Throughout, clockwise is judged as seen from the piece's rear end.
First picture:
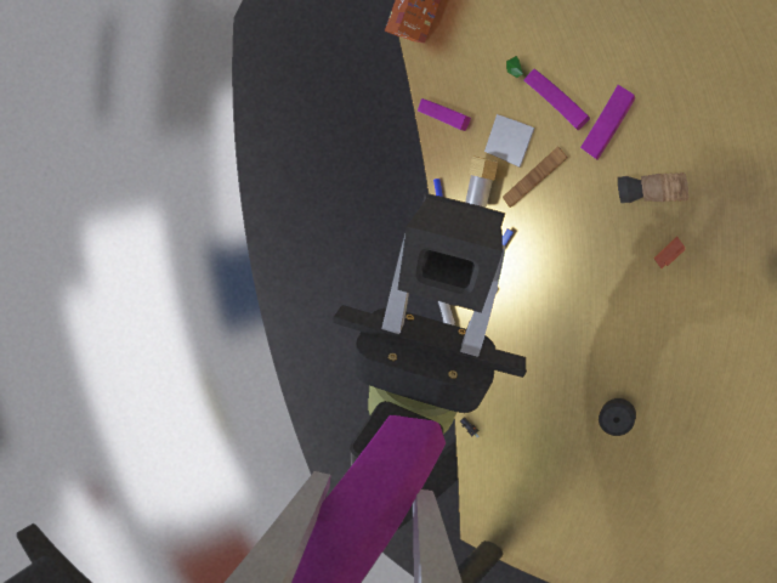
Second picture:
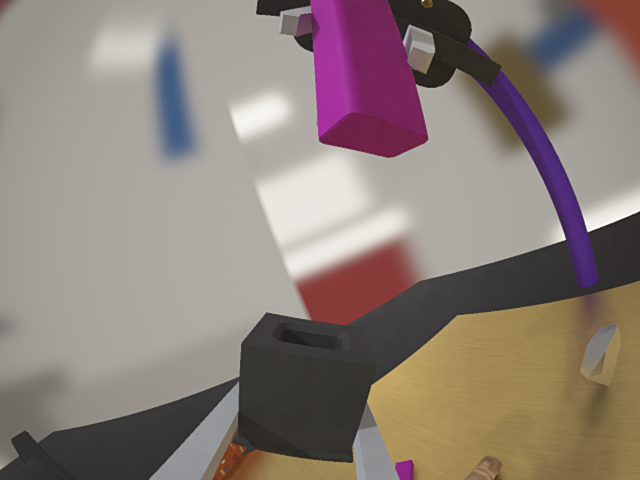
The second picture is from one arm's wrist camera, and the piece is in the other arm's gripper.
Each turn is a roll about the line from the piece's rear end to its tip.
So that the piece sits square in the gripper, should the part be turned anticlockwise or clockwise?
clockwise

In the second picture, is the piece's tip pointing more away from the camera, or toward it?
toward
